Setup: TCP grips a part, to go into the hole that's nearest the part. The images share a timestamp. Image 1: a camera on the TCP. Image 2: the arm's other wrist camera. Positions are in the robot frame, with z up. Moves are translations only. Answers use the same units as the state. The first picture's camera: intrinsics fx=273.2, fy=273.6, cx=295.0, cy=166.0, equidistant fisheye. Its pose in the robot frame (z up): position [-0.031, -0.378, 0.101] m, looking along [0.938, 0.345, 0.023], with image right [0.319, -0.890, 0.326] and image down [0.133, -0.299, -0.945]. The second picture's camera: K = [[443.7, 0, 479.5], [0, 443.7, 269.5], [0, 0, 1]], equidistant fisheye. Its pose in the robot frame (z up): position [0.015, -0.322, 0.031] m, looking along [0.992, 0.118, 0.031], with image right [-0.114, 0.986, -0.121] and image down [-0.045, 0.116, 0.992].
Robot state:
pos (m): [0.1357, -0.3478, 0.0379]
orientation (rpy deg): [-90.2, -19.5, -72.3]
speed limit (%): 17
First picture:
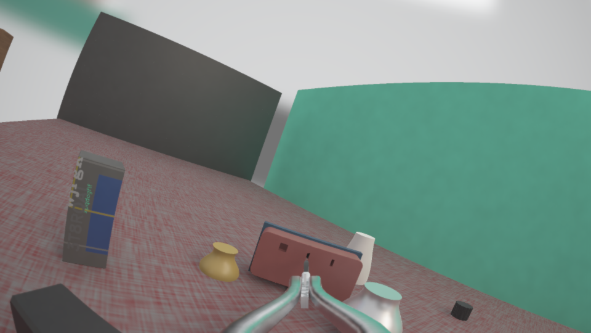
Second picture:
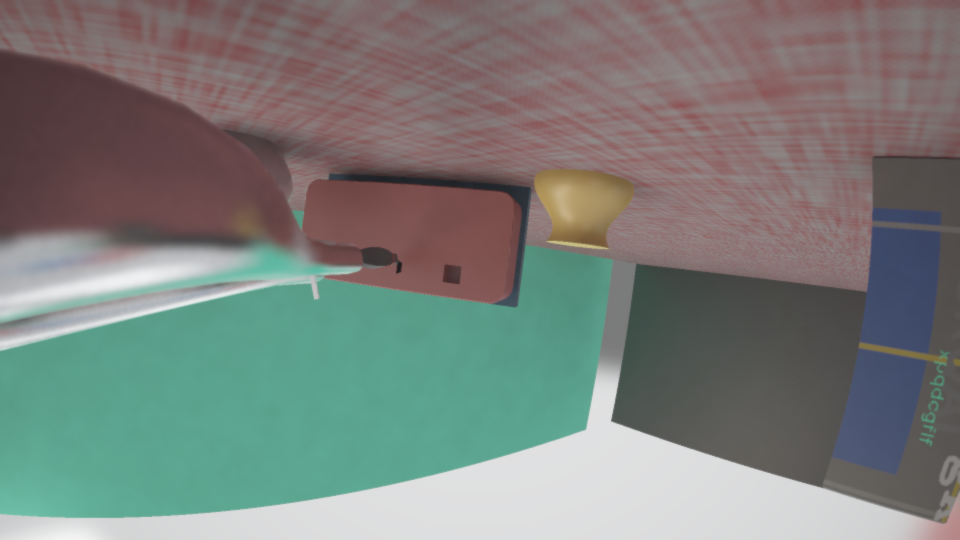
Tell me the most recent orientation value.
[-90.2, -19.5, -72.3]
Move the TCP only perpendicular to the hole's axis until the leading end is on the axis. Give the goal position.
[0.1357, -0.3479, 0.0412]
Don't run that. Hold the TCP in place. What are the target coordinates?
[0.1357, -0.3478, 0.0379]
